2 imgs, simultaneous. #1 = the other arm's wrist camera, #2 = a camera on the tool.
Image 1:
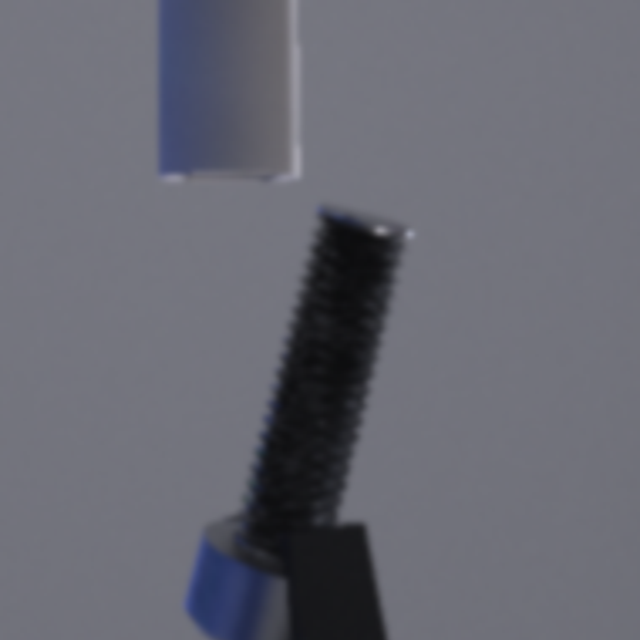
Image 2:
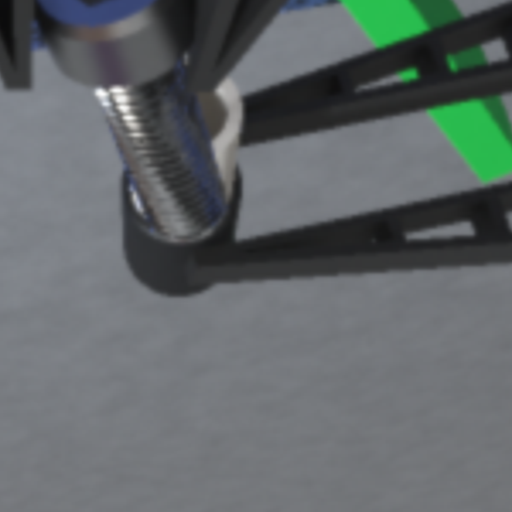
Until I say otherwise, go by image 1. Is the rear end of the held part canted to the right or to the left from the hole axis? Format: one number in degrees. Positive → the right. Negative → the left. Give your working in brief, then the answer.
Tip at (365, 216)
30 mm back along its center line: (289, 510)
If it were straight, that would be at (372, 531)
The difference has a component of 81.9 px to the left
At about 10.34 px/mm, that's 81.9 / 10.34 = 7.9 mm
Its rear end leans asin(7.9 / 30) = 15° that way, so its tip points to the right
Answer: -15
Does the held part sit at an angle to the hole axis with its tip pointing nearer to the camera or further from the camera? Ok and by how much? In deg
nearer, 7 degrees
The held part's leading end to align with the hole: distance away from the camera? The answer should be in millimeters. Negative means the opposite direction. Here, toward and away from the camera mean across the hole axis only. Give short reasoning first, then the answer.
Image 1: tip at (365, 216), hole at (228, 177)
Image 2: tip at (186, 209), hole at (185, 110)
Let g be the gap along the axis, d the offset away from image 1's camera, and s the offset to the right in image 1
s ≈ 13.3 mm
In image 1 it looks 3.8 mm out along the axis: 1.0 g + 0.06 d = 3.8
In image 2 it looks 0.8 mm across the axis (right is positive): -0.91 d + 0.41 s = 0.8
Solving: g = 3.5 mm, d = 5.1 mm
Answer: -5.1
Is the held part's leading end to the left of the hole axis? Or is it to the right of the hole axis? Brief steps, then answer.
Tip at (365, 216), hole at (228, 177)
Gap along the axis ≈ 3.6 mm
Pushed straight in, it lands at (364, 179)
Its miss has a component of 135.6 px to the right
Scale that way ≈ 10.23 px/mm
Offset = 135.6 / 10.23 = 13.3 mm
Answer: right
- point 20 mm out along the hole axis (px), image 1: (230, 389)
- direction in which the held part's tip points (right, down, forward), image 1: [0.25, -0.97, 0.01]
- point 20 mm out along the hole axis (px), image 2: (190, 35)
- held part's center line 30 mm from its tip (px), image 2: (132, 52)
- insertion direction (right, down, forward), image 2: [0.09, 0.34, 0.94]
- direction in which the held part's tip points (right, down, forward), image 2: [0.28, 0.52, 0.81]
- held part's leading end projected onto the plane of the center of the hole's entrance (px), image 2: (186, 219)
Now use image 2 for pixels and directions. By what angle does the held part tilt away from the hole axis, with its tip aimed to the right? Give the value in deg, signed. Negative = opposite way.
13
